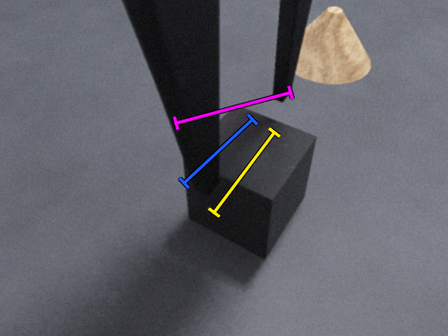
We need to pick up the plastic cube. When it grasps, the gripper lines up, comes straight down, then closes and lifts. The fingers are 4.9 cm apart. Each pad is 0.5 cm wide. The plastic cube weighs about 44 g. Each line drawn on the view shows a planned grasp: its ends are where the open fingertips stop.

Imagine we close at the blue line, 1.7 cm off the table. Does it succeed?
No.
